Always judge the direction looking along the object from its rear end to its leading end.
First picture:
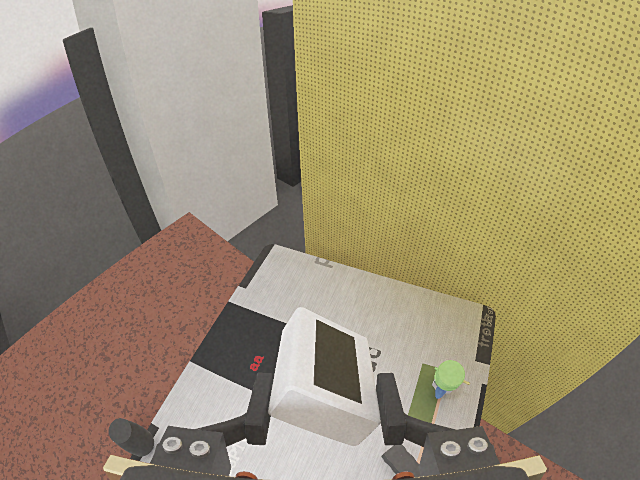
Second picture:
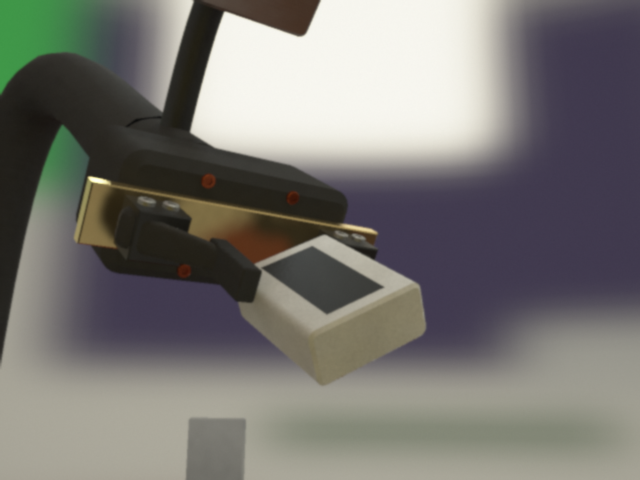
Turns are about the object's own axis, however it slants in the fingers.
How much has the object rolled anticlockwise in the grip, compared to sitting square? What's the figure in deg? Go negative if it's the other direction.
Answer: -30

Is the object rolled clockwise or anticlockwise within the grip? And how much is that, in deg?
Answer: clockwise, 30°
